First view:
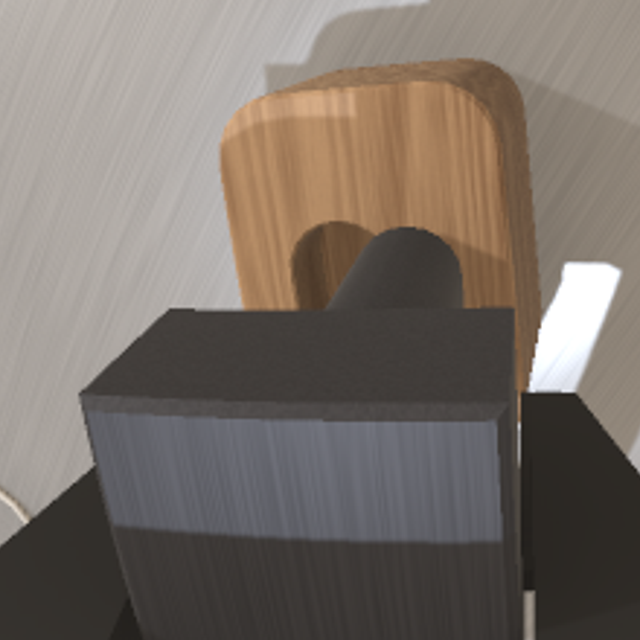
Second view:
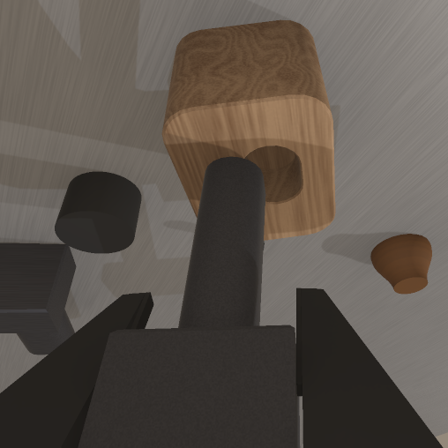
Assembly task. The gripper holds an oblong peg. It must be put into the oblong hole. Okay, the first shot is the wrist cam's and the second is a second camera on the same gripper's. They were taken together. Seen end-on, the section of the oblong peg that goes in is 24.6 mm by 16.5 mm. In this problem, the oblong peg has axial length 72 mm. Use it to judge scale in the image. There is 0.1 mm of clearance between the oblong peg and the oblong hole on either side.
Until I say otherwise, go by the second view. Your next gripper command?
Swing the oblong peg's back end 5° right, pivoting on its leading end. Roll it 3° counterclockwise, as seen from its back end. Shift the oblong peg 11 mm right and 1 mm towards the camera. Then guide it straight in.
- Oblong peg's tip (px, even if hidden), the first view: (411, 301)
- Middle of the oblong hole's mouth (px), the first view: (346, 299)
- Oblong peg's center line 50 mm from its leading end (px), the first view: (352, 461)
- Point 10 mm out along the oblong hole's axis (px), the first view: (327, 322)
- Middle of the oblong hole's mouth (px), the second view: (272, 177)
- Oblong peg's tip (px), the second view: (236, 182)
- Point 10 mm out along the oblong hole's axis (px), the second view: (275, 203)
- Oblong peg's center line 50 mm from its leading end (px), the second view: (218, 356)
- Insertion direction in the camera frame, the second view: [-0.11, -0.74, 0.66]
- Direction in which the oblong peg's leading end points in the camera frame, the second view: [-0.02, -0.76, 0.65]
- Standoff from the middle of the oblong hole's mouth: 1 mm
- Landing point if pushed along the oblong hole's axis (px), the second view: (236, 180)
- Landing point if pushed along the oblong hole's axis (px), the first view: (412, 299)
